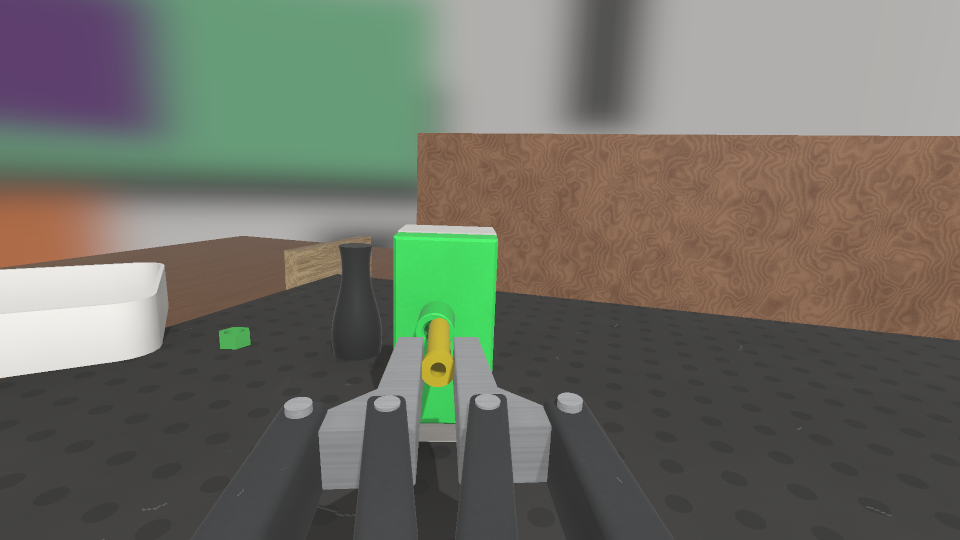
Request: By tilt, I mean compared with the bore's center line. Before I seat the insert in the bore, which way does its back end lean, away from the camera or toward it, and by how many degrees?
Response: Toward the camera, by 2 degrees.
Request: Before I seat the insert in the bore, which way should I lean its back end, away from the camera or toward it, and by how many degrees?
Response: Away from the camera, by 2 degrees.
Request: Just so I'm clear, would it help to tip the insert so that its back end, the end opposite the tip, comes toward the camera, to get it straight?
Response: No
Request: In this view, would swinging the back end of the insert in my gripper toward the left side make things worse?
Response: No
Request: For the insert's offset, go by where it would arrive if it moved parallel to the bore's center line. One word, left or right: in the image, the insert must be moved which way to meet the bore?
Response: left
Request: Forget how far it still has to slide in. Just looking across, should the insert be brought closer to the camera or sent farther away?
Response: farther away
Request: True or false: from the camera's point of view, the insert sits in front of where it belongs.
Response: True
